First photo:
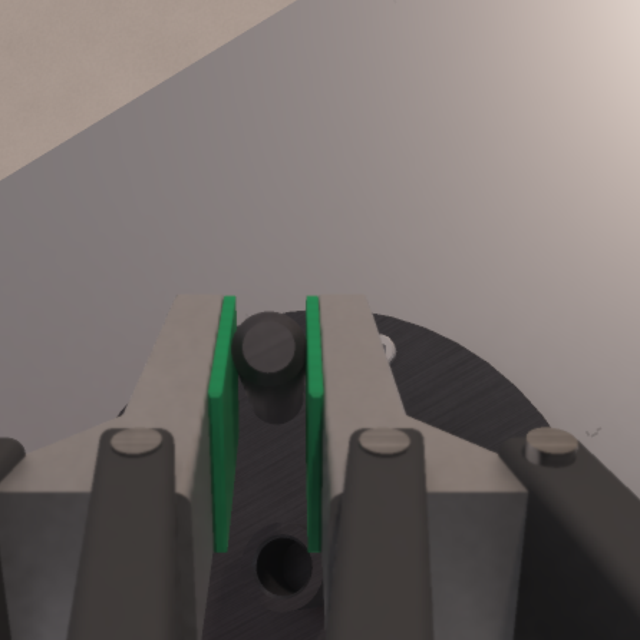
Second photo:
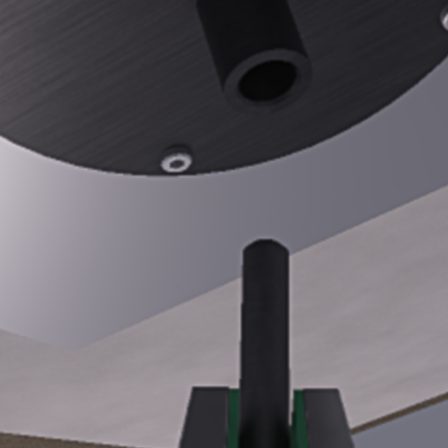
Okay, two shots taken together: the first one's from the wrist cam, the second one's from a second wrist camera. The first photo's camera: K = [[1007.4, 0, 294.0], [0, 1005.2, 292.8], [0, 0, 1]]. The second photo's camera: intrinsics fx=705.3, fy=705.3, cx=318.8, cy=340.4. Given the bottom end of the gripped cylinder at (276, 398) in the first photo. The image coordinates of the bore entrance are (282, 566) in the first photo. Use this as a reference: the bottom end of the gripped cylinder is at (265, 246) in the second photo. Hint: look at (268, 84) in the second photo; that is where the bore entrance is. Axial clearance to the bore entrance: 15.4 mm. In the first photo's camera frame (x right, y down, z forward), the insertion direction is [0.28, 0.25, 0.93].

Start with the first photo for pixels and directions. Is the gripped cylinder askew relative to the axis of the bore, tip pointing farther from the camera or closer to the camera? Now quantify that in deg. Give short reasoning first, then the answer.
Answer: Tip at (276, 398)
50 mm back along its center line: (269, 351)
If it were straight, that would be at (156, 338)
The difference has a component of 106.5 px closer to the camera
At about 7.47 px/mm, that's 106.5 / 7.47 = 14.3 mm
Its back end leans asin(14.3 / 50) = 17° that way, so its tip points farther from the camera
Answer: 17° farther
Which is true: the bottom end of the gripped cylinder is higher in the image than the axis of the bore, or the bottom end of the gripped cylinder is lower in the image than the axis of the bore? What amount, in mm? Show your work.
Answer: Tip at (276, 398), bore at (282, 566)
Gap along the axis ≈ 15.4 mm
Pushed straight in, it lands at (301, 410)
Its miss has a component of 156.1 px up in the image
Scale that way ≈ 5.59 px/mm
Offset = 156.1 / 5.59 = 27.9 mm
Answer: 27.9 mm higher
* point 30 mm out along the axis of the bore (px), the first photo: (223, 567)
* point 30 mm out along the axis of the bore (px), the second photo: (322, 238)
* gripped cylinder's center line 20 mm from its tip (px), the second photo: (265, 340)
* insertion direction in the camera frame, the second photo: [-0.30, -0.91, 0.30]
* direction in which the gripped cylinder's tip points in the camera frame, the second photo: [-0.02, -0.92, 0.39]
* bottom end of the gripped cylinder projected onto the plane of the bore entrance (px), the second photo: (245, 181)
